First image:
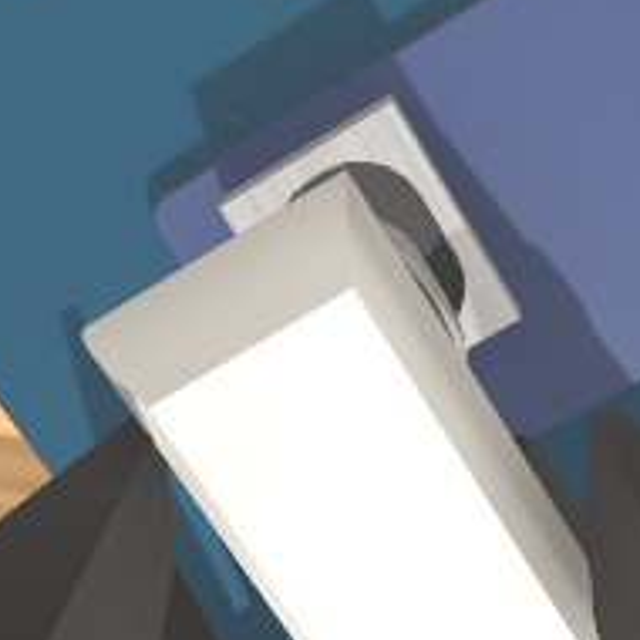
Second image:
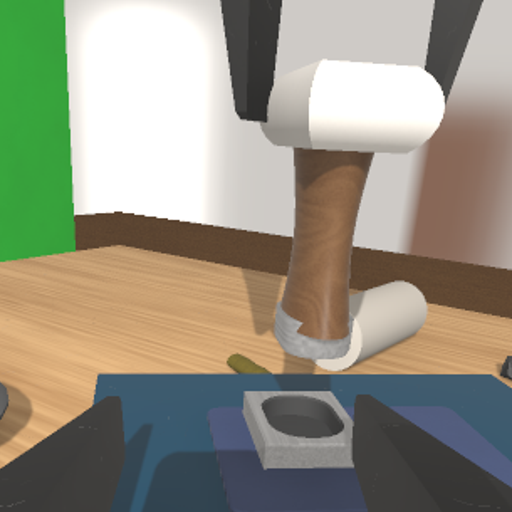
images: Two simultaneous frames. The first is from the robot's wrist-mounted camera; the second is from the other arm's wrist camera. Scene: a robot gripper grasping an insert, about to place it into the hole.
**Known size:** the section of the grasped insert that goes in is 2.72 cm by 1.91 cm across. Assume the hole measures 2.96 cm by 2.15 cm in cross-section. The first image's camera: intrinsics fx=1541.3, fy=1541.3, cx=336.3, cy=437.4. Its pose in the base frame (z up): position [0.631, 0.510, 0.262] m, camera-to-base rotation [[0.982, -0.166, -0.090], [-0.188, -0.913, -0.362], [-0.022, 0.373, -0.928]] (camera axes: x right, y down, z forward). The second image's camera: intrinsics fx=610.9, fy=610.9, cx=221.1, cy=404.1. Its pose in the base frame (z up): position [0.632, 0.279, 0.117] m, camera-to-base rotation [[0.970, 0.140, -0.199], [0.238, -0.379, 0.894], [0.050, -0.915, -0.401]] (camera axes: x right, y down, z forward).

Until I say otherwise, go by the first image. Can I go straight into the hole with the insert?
Yes. It's lined up and straight, so guide it straight in.

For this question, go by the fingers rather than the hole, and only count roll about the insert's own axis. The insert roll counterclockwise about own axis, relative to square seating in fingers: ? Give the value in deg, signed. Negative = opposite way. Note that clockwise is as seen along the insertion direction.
31
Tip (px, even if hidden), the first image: (374, 313)
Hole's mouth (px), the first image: (371, 263)
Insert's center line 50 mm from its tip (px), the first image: (374, 456)
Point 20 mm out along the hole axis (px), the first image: (371, 303)
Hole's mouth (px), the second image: (301, 414)
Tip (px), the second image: (310, 344)
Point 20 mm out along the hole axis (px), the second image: (308, 352)
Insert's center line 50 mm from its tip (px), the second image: (331, 157)
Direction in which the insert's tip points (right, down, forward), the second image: [-0.05, 0.91, 0.40]
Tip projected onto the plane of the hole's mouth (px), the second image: (302, 415)
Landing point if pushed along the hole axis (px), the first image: (374, 267)
